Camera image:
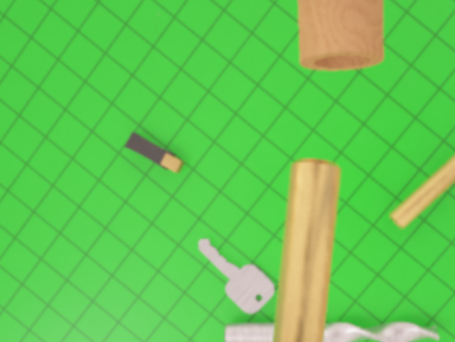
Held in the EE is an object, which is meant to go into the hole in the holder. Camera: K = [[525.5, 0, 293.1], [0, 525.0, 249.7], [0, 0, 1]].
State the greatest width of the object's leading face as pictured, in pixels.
40
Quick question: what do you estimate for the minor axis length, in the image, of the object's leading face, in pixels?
7
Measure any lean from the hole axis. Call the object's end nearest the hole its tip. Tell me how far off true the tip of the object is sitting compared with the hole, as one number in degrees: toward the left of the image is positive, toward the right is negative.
-7°
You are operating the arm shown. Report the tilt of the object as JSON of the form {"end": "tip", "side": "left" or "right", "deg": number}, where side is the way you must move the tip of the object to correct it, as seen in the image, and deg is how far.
{"end": "tip", "side": "left", "deg": 7}
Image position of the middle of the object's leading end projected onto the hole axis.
(343,162)
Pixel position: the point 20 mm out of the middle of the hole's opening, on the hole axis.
(343,157)
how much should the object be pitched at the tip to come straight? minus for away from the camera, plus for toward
+8°
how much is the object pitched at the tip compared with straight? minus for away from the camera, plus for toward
-8°
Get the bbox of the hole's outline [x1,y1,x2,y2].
[313, 55, 369, 67]
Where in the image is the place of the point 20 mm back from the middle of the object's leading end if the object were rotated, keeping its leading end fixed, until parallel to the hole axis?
(319,256)
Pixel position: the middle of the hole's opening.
(341,61)
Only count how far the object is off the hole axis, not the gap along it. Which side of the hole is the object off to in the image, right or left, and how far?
Left, 5.7 mm
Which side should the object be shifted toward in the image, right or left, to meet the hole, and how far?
Right, 5.7 mm
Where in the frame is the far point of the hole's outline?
(341,67)
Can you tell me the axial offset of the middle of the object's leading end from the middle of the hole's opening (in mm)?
21.1
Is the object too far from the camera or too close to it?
Too close to the camera, by 4.8 mm.
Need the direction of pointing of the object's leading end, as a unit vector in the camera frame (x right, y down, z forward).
[0.10, -0.99, 0.00]
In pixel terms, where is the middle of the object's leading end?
(316,162)
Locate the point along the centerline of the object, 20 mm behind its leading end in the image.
(306,257)
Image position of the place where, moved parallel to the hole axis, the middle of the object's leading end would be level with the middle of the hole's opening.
(313,58)
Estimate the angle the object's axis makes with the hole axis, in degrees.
11
